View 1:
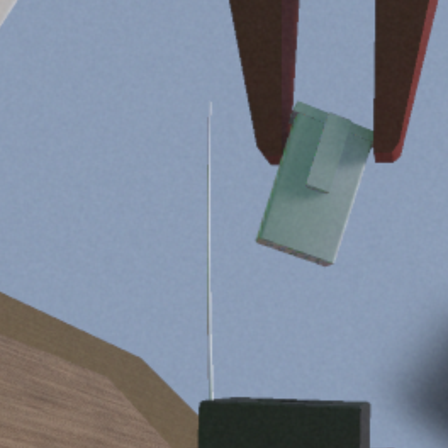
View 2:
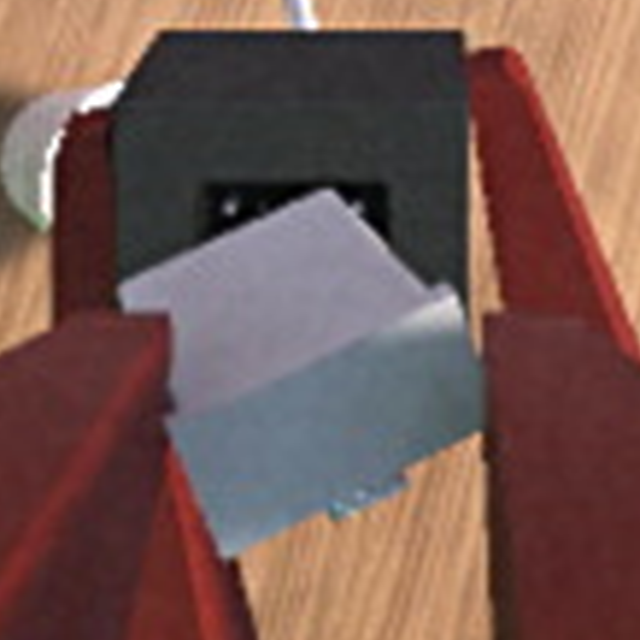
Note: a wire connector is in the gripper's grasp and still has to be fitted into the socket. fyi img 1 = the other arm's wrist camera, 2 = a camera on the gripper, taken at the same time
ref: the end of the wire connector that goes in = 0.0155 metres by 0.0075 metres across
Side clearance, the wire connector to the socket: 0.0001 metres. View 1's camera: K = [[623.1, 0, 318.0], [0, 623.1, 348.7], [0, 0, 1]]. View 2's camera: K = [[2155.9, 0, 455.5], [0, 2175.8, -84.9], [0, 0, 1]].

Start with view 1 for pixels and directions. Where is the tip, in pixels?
(293, 253)

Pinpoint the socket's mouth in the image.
(290, 401)

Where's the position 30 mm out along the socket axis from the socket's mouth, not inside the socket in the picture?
(295, 242)

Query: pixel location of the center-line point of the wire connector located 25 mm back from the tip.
(332, 132)

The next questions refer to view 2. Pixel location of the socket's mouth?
(291, 228)

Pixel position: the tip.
(244, 284)

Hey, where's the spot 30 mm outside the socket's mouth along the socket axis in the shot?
(262, 356)

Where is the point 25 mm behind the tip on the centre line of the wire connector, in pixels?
(332, 414)

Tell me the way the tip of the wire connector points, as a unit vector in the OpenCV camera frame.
[-0.29, -0.12, 0.95]

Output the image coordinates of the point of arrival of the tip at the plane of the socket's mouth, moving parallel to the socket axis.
(275, 173)

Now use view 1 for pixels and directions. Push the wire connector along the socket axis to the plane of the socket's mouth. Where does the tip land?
(289, 400)

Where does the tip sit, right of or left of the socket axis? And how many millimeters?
Left, 0.3 mm

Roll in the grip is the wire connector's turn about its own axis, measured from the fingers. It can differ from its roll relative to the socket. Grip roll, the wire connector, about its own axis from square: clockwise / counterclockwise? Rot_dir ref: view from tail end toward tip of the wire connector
Counterclockwise

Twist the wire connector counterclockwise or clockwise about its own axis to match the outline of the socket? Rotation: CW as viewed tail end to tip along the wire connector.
Clockwise

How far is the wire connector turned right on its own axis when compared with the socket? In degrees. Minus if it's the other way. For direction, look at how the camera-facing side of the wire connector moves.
21

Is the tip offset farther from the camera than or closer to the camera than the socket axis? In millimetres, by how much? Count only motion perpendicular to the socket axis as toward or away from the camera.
Farther, 4.6 mm

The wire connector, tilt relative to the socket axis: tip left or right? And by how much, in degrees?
Left, 16°

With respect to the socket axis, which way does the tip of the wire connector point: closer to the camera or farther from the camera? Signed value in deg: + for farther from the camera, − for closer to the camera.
3

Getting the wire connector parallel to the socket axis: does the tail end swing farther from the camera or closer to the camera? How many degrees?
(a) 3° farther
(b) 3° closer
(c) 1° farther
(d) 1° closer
a

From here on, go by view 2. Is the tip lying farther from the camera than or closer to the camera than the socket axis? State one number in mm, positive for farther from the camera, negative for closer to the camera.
-4.0
